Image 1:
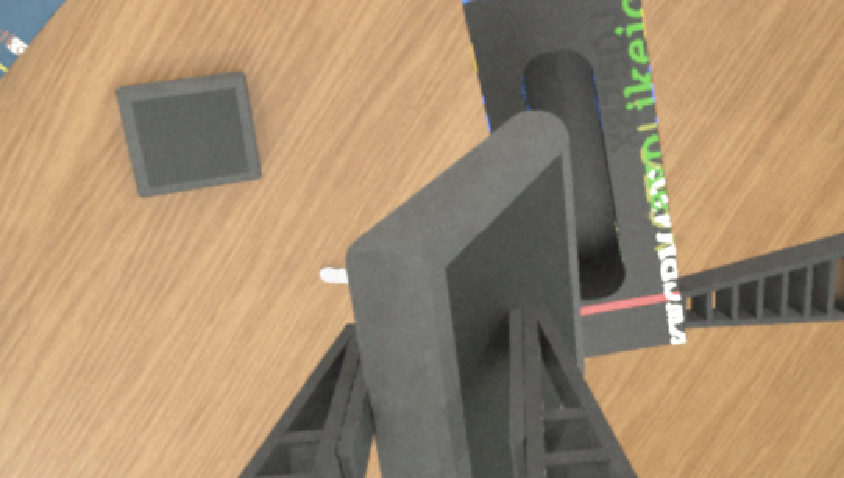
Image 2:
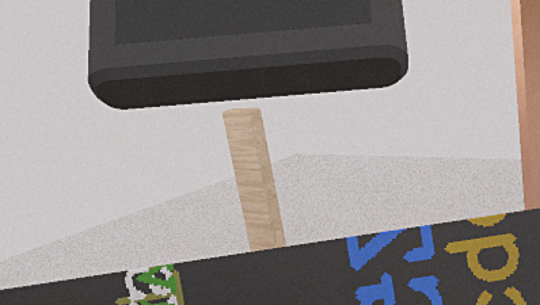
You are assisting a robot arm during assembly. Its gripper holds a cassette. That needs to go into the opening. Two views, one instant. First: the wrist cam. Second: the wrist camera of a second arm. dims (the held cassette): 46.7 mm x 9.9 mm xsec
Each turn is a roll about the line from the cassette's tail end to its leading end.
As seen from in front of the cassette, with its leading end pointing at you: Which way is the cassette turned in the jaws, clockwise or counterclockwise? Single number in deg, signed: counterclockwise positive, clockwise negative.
1
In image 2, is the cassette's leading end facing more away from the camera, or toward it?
toward
